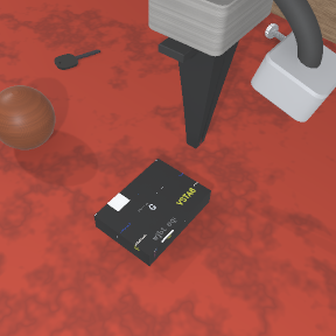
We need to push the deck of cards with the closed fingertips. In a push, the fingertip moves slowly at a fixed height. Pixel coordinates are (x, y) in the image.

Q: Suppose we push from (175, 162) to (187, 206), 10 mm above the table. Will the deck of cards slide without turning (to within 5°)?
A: No
